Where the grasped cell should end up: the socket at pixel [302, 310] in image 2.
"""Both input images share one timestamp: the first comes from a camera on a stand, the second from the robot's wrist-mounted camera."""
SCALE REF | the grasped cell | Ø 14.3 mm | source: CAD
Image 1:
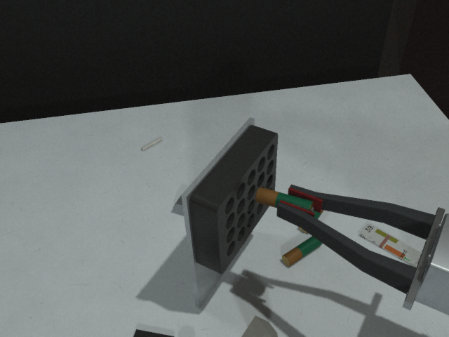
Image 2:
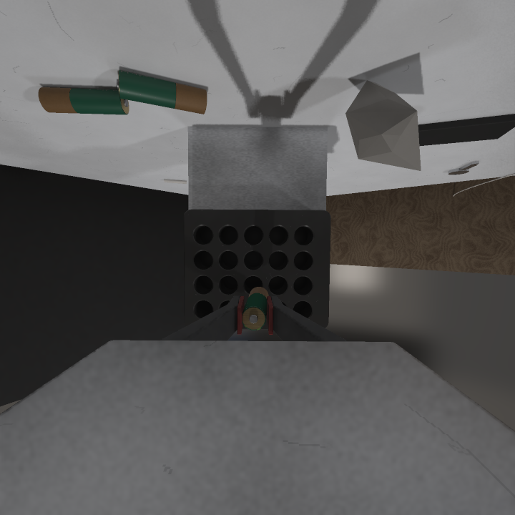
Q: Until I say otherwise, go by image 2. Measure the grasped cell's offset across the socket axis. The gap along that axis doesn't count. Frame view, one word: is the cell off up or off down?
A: up
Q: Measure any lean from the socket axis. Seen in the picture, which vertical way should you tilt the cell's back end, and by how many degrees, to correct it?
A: Up, 3.4°
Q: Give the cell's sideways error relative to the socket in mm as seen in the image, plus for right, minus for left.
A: -34.3 mm
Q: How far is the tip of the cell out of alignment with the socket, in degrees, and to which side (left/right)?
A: 3.9 degrees, right
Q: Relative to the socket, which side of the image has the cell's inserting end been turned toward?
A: Right
